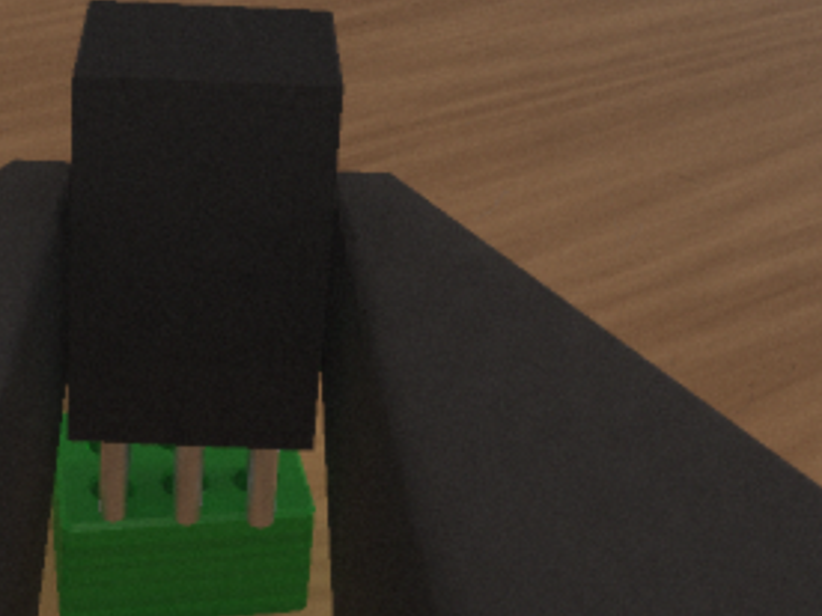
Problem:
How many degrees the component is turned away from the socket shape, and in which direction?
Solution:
9° clockwise
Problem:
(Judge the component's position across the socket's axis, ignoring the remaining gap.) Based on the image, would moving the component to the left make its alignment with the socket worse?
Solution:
No
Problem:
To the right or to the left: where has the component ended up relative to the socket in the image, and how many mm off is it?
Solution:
To the right, 0.7 mm
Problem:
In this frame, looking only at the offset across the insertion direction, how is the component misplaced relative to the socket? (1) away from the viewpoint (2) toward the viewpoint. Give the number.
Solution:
2
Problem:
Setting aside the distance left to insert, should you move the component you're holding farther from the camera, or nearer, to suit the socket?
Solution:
Farther
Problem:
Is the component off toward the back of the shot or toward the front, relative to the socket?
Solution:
Toward the front
